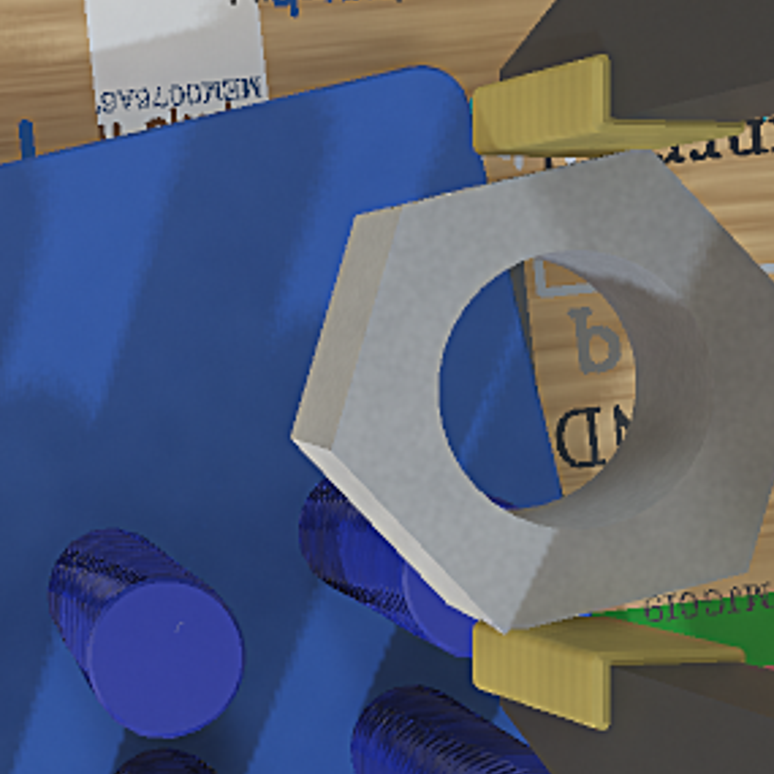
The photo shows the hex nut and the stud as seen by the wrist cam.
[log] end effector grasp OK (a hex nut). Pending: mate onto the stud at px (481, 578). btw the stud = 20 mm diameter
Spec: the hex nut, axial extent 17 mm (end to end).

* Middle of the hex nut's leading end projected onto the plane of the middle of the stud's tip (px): (310, 372)

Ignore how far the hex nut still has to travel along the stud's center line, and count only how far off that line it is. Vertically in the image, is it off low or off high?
High
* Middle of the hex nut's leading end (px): (511, 382)
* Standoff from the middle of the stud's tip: 87 mm

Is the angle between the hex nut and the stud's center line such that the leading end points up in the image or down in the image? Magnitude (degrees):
Up, 1 degree
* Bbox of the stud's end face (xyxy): [408, 503, 555, 652]

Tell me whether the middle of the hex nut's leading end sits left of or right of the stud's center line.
Left

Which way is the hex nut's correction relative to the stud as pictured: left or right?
Right
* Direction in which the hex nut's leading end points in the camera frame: [-0.05, -0.02, 1.00]
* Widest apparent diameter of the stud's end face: 150 px
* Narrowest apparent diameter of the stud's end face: 147 px
